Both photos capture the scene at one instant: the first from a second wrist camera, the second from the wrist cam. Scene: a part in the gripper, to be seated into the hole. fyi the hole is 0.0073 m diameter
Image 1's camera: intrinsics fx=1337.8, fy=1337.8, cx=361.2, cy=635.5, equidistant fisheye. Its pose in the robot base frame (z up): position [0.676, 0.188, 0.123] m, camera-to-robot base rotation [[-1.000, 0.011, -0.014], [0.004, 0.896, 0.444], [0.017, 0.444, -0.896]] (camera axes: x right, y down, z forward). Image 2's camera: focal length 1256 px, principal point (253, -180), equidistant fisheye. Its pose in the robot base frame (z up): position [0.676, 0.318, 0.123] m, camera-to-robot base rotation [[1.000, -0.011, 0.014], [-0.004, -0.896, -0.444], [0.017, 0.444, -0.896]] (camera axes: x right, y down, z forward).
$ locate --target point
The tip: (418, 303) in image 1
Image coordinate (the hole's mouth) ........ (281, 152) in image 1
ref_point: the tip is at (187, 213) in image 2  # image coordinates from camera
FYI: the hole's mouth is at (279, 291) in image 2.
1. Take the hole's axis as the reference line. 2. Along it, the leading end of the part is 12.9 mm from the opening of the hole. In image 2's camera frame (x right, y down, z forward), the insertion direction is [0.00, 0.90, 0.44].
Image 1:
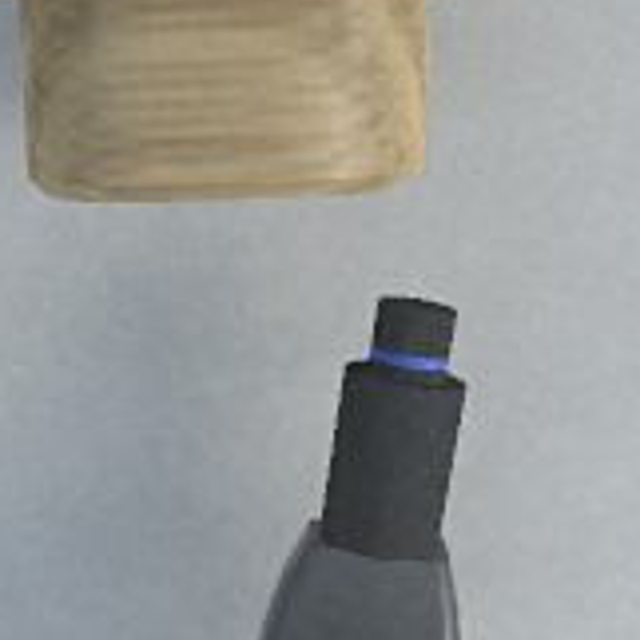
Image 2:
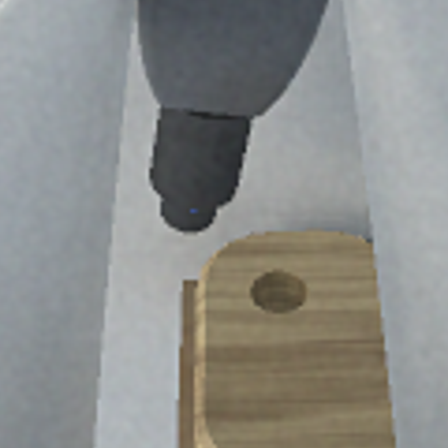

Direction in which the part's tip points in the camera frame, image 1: [0.15, -0.91, -0.37]
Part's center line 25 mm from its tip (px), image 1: (371, 581)
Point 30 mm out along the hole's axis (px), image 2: (281, 111)
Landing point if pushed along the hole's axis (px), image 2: (191, 284)
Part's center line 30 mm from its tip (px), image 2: (222, 25)
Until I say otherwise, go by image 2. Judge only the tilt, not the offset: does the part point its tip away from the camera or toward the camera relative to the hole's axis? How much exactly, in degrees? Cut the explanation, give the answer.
Away, 4°
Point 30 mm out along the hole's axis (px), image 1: (289, 501)
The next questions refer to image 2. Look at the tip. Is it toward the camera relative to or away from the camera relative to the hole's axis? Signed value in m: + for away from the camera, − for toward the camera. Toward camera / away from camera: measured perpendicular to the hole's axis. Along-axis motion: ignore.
+0.0015
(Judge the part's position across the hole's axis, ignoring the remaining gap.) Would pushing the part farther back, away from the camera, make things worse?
Yes
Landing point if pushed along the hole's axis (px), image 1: (419, 150)
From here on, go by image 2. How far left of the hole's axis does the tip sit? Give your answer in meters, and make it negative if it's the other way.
+0.0110
